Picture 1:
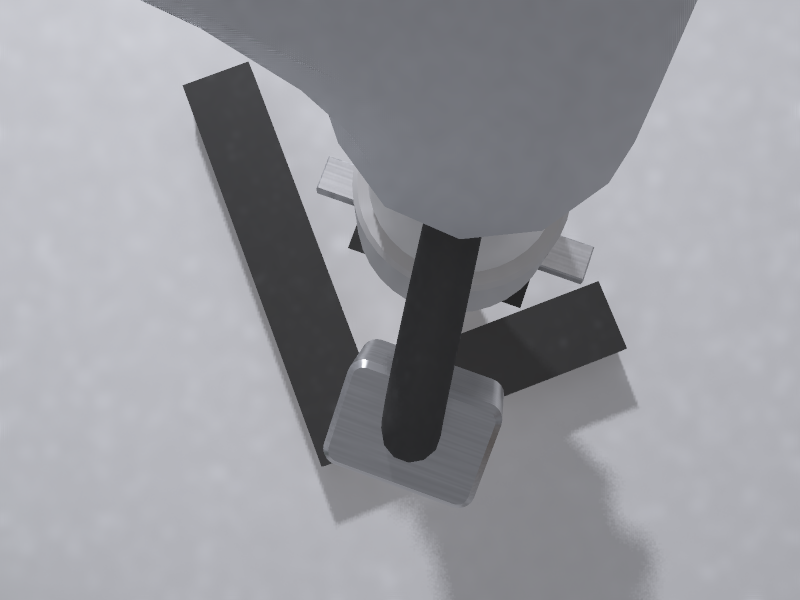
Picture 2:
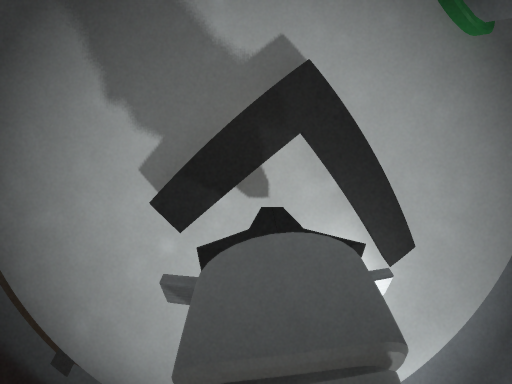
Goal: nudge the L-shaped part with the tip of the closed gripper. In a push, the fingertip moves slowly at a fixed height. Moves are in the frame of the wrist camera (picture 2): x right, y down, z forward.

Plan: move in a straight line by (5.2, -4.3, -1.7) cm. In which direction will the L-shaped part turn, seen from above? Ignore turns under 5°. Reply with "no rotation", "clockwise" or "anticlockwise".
no rotation

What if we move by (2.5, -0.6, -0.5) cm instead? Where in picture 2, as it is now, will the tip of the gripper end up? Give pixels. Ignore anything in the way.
(313, 204)
